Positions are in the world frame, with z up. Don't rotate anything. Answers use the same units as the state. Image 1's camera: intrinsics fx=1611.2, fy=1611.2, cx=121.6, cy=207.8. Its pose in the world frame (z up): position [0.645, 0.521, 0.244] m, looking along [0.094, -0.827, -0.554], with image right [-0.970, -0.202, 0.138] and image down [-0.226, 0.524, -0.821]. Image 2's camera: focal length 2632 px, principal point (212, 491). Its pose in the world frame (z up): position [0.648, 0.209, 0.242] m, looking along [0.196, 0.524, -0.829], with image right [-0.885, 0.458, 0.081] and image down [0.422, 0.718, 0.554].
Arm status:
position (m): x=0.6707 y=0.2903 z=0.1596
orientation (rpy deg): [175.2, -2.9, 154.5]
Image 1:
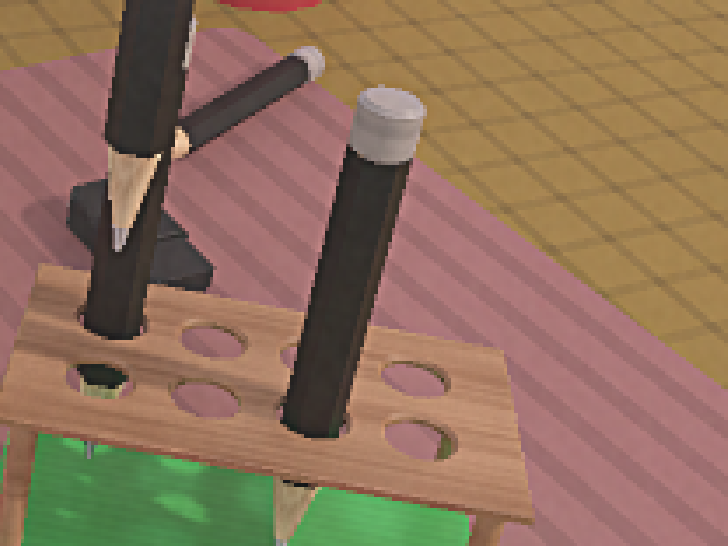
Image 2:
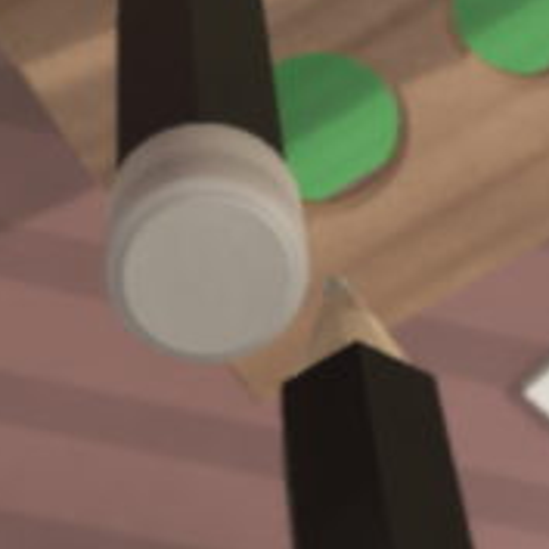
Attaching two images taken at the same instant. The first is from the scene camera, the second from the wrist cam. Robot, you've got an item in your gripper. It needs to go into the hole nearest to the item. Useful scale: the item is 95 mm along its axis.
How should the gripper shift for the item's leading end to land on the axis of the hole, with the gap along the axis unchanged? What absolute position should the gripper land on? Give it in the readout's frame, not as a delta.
x=0.6700 y=0.2900 z=0.1596
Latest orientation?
[175.2, -2.9, 154.5]
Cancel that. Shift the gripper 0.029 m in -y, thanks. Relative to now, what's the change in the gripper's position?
x=0.0000 y=-0.0290 z=0.0000
